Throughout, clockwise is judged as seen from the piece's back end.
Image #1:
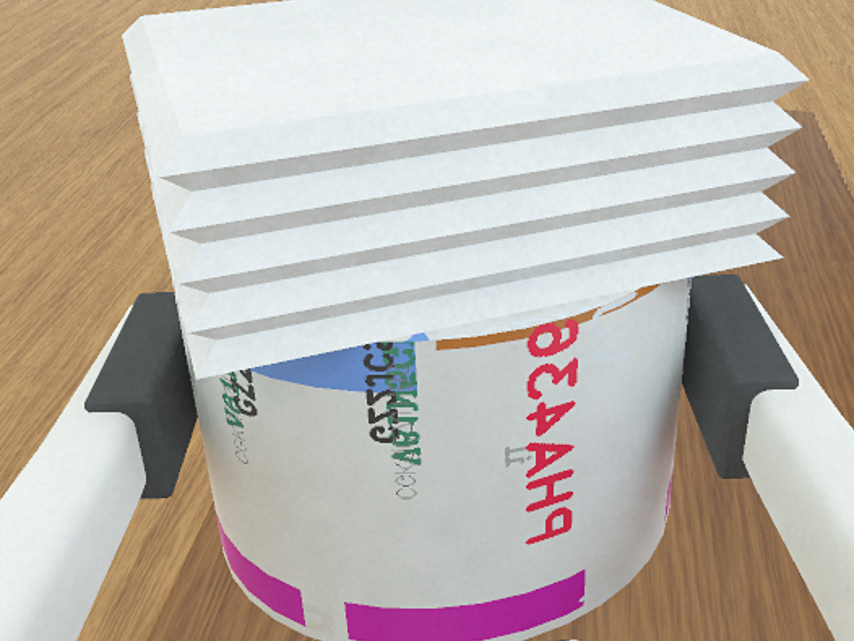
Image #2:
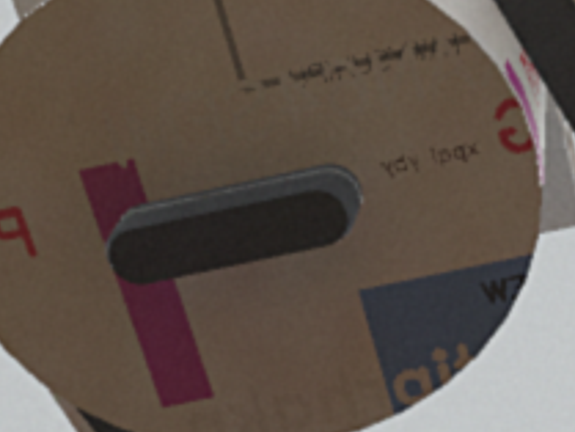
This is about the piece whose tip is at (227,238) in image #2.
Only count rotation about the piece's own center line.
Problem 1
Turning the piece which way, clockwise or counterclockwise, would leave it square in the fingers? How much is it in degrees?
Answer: clockwise, 18°
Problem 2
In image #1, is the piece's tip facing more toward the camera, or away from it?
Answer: away
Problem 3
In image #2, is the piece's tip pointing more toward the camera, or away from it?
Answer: toward
